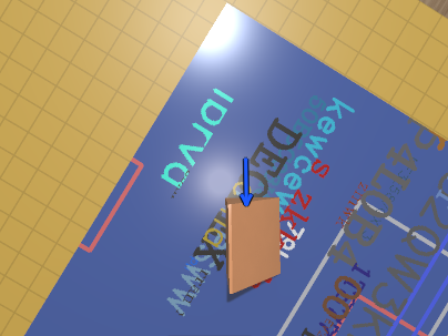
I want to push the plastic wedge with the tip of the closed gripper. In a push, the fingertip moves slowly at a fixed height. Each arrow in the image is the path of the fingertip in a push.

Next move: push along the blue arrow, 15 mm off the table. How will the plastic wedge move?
It slides along with almost no turn.
